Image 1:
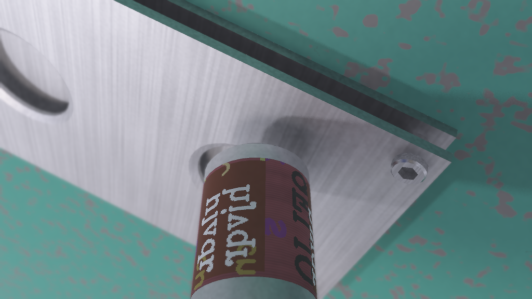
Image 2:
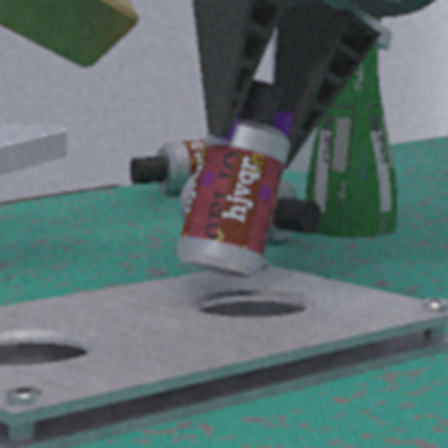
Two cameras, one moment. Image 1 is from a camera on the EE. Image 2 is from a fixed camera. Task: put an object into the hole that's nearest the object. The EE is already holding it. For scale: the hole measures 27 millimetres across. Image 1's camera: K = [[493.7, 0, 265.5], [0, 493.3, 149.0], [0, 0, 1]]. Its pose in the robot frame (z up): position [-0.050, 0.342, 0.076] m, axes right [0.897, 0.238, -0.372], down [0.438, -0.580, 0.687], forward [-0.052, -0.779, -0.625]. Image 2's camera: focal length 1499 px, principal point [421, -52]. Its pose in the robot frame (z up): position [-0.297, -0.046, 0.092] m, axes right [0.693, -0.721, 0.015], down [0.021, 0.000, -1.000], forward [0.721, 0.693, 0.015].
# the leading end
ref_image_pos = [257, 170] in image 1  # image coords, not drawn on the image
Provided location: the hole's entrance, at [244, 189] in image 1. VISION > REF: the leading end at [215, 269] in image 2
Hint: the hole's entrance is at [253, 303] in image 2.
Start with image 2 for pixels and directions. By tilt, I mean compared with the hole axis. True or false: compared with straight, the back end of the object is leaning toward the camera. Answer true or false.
false
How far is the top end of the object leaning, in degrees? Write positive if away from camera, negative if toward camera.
+17.1°
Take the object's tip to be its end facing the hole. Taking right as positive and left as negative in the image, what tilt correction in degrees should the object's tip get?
13.0°
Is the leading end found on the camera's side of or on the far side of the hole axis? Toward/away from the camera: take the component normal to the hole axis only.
Far side
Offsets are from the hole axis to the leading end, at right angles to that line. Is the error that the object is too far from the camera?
Yes
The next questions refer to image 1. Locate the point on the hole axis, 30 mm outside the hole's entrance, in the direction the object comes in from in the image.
[187, 295]
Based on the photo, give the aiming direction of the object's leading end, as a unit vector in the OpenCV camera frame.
[0.01, -0.75, 0.66]
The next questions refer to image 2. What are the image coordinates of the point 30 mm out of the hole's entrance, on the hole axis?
[255, 181]
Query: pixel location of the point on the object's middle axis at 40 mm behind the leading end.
[253, 119]
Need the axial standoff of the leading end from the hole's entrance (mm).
5.6 mm
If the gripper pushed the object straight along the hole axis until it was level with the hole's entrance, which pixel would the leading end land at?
[215, 291]
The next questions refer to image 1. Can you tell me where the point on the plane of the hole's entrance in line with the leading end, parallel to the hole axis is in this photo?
[266, 152]
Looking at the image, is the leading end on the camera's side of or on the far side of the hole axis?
Camera's side
